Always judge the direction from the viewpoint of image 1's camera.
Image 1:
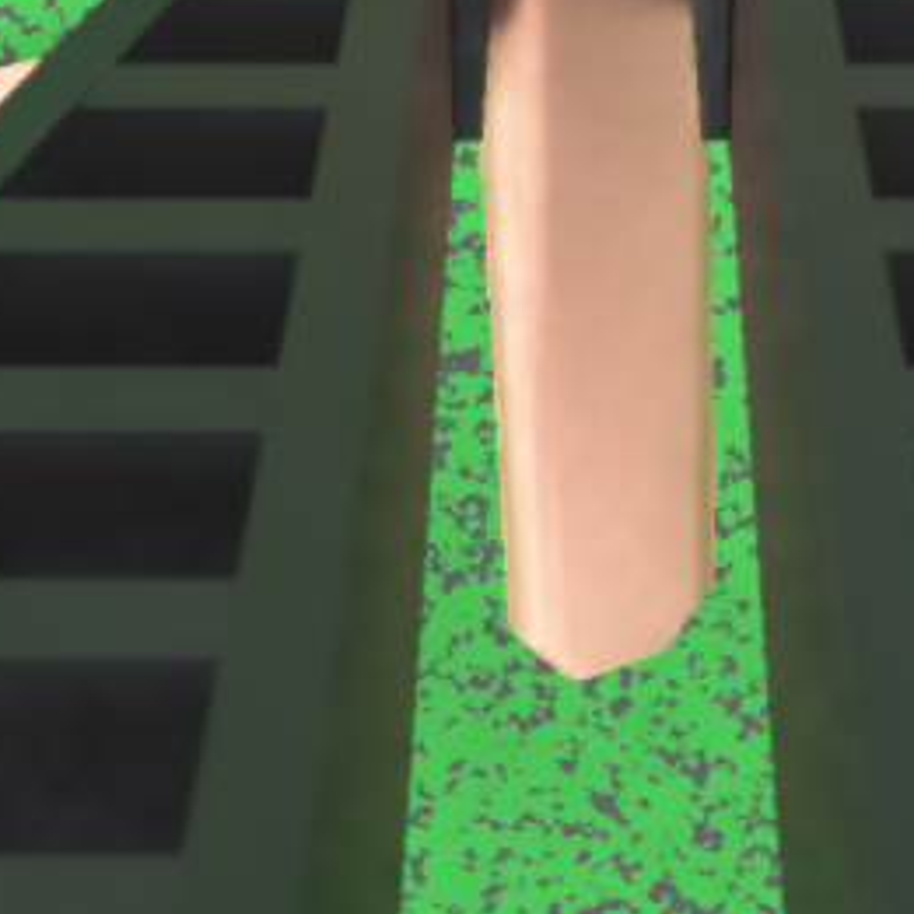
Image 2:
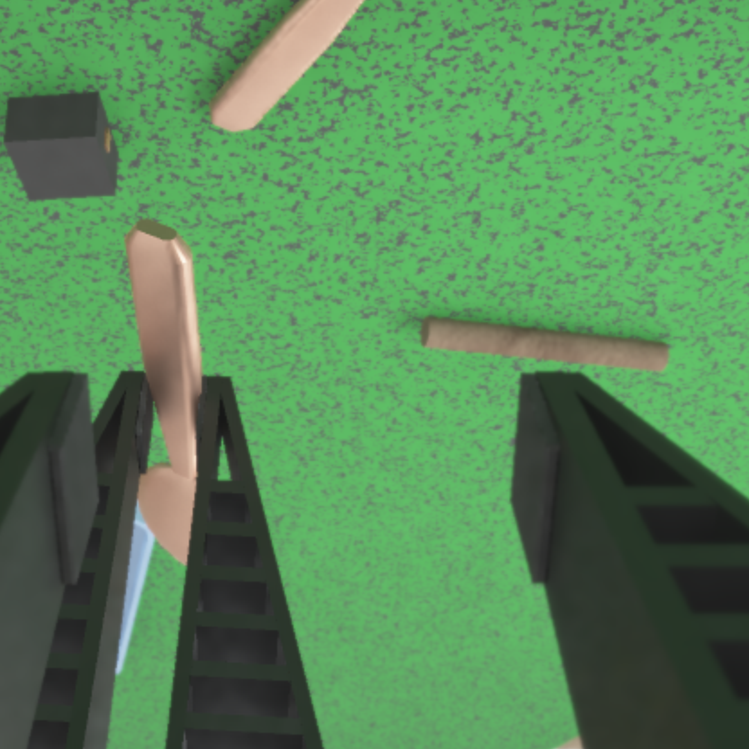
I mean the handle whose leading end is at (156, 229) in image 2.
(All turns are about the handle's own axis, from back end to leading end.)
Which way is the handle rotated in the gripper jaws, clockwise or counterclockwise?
Counterclockwise
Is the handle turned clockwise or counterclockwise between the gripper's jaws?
Counterclockwise
